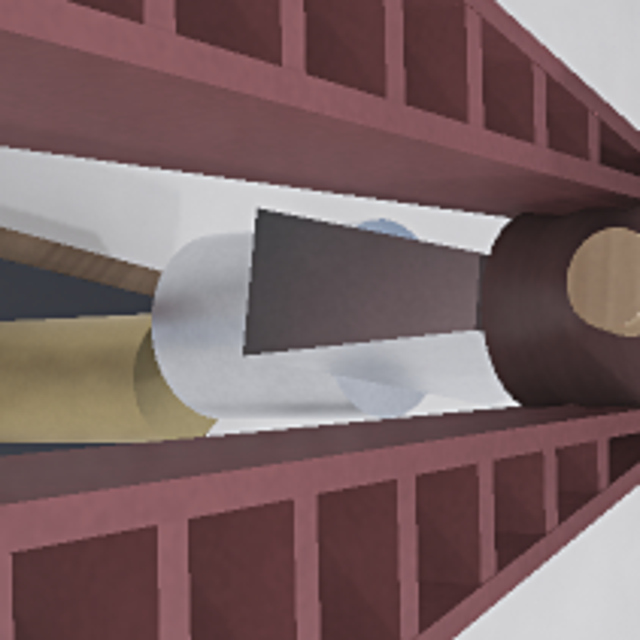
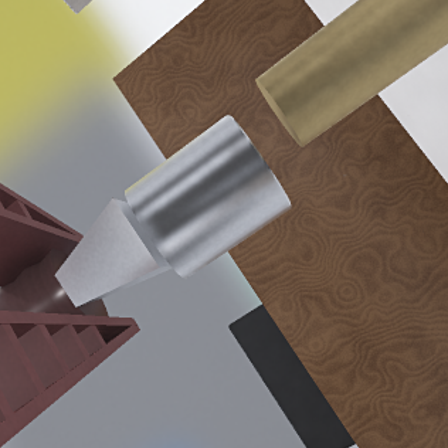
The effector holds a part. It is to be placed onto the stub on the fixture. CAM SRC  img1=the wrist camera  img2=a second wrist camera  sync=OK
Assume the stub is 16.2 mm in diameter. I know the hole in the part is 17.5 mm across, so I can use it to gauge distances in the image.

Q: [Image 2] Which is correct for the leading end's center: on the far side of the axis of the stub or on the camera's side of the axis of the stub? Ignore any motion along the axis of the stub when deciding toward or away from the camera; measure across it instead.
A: Camera's side

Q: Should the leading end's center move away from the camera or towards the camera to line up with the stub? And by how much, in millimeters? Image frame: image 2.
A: Away, 3 mm

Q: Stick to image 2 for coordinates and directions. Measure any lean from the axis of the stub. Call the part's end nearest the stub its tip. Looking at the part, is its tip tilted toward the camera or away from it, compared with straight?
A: away

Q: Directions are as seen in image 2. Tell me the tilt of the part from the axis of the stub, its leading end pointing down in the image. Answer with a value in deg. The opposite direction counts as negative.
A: +0.7

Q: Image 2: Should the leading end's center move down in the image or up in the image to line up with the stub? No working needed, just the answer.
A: Up

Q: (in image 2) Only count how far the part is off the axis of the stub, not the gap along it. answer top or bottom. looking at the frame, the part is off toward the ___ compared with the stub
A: bottom

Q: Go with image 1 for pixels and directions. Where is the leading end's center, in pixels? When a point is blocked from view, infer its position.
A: [222, 326]

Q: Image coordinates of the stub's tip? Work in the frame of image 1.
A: [183, 377]

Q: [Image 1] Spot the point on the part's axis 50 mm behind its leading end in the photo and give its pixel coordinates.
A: [582, 309]

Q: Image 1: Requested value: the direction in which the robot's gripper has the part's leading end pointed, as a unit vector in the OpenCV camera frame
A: [-0.89, 0.03, 0.46]

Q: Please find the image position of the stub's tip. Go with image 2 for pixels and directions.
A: [279, 113]

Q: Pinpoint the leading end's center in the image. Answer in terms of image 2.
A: [260, 161]

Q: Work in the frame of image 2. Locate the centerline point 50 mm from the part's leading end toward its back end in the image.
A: [61, 301]

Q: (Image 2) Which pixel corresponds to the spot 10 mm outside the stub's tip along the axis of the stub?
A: [235, 145]

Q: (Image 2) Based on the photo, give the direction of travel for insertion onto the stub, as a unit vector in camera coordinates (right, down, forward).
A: [0.77, -0.54, -0.33]

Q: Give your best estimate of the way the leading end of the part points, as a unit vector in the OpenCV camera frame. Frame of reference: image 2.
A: [0.79, -0.54, -0.28]

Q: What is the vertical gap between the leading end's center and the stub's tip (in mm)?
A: 8 mm

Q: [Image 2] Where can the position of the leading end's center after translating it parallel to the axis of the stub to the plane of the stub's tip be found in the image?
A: [296, 135]

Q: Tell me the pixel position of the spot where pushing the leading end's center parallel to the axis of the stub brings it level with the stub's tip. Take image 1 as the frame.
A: [172, 328]
